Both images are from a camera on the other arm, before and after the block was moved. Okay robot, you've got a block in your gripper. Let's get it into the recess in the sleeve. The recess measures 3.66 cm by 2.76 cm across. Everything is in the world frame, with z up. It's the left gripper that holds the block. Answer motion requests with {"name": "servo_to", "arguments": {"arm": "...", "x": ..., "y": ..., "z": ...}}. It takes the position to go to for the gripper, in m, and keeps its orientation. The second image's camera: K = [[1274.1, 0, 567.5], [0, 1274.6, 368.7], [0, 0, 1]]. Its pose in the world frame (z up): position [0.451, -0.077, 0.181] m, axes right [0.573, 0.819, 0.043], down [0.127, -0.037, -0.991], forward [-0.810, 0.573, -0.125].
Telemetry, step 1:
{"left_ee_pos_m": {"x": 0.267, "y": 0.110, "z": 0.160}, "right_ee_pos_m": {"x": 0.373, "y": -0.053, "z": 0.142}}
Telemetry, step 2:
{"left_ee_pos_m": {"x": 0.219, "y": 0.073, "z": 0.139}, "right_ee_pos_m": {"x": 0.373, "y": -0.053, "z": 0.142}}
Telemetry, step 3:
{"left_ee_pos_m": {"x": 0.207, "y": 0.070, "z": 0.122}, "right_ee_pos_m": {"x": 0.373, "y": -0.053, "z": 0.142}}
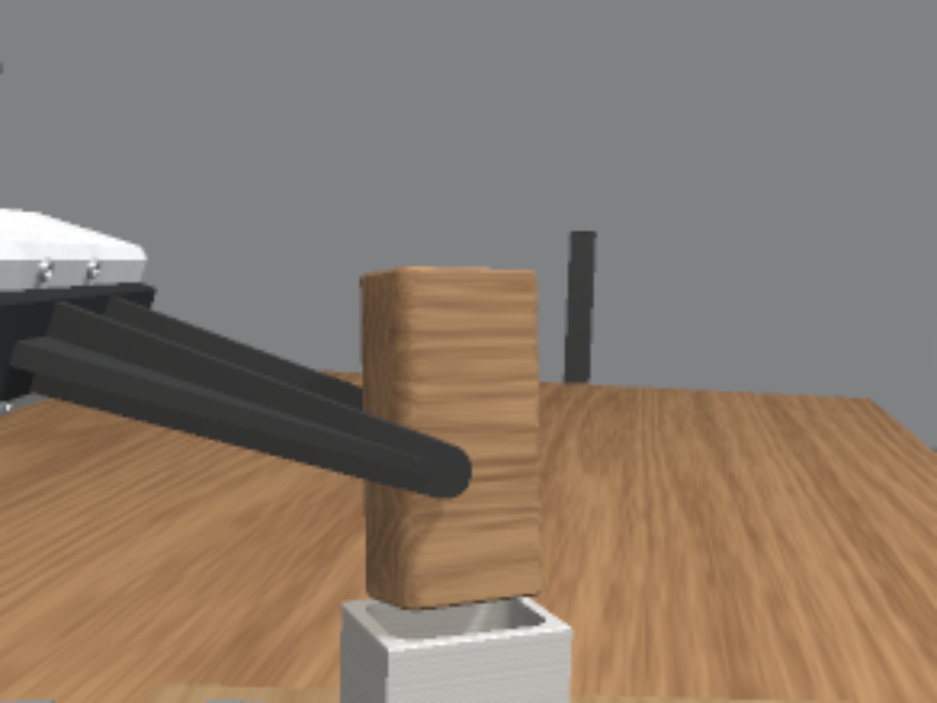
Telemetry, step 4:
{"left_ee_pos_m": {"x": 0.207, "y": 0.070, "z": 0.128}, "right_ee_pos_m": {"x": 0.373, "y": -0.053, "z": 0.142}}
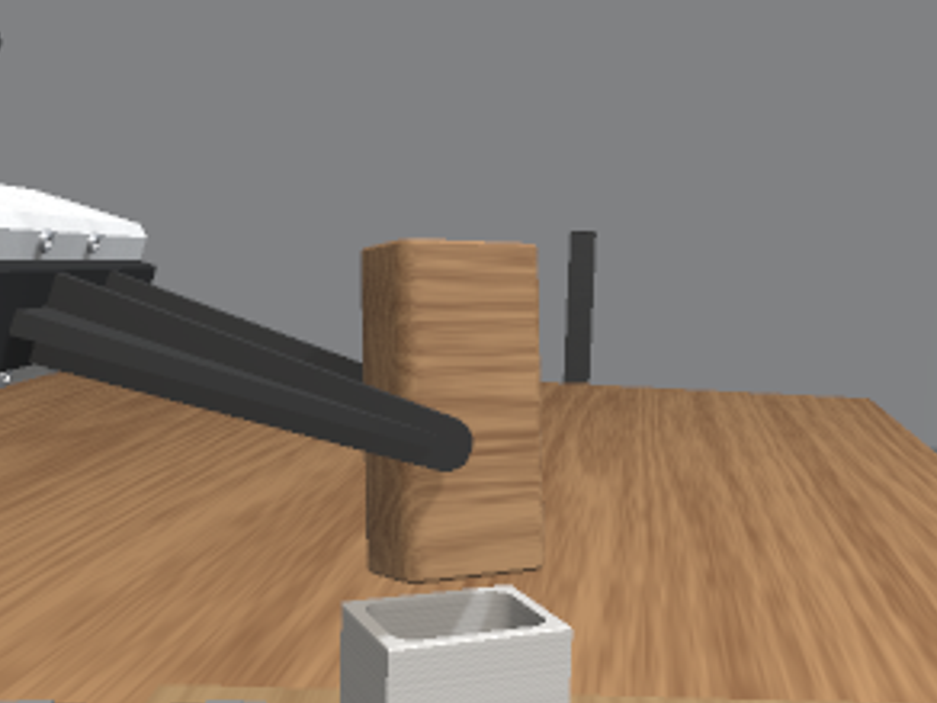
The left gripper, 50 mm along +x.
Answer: {"name": "servo_to", "arguments": {"arm": "left", "x": 0.257, "y": 0.070, "z": 0.128}}
